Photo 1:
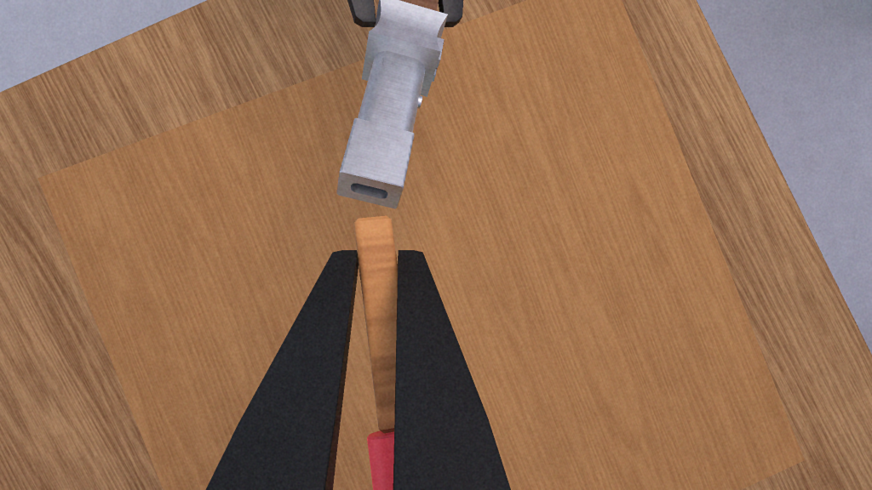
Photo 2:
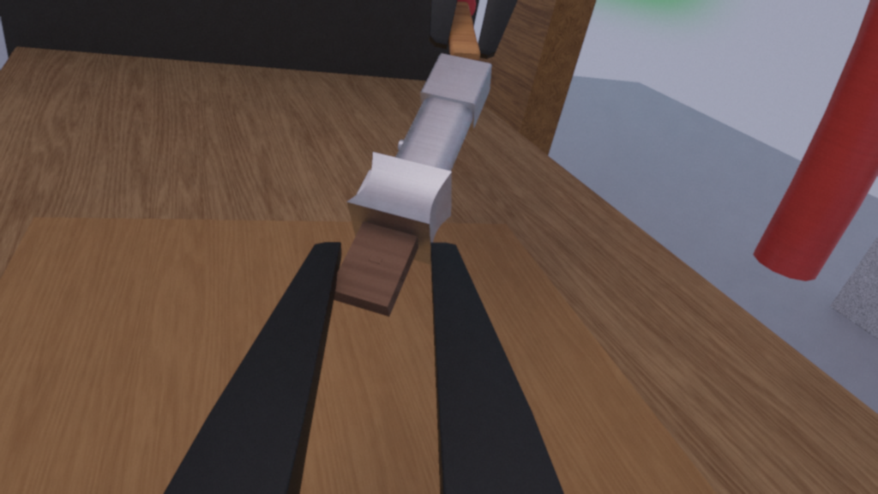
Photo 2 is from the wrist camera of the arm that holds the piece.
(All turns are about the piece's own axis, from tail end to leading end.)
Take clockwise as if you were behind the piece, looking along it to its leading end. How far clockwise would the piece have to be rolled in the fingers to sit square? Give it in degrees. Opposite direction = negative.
3
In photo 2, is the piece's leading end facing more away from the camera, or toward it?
away
